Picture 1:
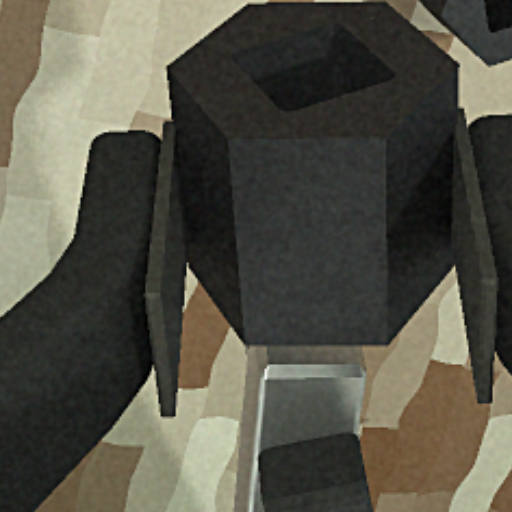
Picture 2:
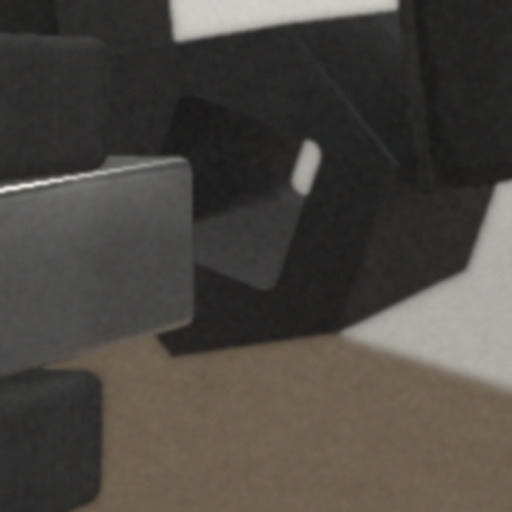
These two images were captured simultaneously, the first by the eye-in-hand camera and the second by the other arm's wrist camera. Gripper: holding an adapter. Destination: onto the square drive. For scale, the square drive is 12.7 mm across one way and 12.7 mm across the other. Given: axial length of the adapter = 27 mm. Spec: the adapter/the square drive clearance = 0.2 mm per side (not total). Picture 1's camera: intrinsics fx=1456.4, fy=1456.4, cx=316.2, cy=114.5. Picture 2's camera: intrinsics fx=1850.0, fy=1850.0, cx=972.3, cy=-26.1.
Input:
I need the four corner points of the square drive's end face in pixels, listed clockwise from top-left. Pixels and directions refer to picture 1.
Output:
(260,305), (347,304), (359,364), (267,365)
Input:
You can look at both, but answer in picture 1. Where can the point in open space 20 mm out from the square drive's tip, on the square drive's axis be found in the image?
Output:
(324,196)
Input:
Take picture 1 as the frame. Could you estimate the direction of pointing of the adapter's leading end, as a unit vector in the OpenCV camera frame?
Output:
[0.03, 0.83, 0.56]
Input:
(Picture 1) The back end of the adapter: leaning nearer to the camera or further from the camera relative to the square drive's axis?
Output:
nearer
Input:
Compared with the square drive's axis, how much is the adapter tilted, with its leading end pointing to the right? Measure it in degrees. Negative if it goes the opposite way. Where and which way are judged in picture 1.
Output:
7
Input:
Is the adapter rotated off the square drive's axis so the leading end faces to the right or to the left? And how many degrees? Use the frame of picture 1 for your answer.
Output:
right, 7°
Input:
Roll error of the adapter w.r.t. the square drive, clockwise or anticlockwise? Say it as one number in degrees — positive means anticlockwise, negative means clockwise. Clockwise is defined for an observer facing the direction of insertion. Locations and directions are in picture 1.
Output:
21
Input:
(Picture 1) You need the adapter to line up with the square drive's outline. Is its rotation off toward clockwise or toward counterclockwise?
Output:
It's off toward counterclockwise.
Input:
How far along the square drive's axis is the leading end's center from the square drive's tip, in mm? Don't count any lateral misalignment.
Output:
11 mm
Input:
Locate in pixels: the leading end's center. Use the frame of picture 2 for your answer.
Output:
(226,191)
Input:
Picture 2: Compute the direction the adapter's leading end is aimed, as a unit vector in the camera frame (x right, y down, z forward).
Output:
[-0.12, 0.03, -0.99]
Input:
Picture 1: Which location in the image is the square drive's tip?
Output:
(308,334)
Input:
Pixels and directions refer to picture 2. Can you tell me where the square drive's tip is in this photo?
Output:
(130,237)
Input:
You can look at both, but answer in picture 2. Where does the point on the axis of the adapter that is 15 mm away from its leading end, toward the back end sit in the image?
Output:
(312,167)
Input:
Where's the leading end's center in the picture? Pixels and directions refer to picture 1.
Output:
(320,268)
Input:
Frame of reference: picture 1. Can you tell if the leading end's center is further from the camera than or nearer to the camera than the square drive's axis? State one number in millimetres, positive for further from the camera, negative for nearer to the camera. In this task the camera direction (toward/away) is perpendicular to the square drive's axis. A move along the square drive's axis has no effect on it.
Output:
-2
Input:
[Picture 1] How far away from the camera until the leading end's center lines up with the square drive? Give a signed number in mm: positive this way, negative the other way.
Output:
2
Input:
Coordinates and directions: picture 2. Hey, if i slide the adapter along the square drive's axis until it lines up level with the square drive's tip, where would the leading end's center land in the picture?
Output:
(131,211)
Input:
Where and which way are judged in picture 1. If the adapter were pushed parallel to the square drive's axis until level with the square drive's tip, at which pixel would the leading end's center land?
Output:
(311,345)
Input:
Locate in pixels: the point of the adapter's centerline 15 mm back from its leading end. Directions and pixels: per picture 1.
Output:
(316,160)
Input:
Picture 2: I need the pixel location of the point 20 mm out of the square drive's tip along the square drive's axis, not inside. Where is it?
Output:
(288,202)
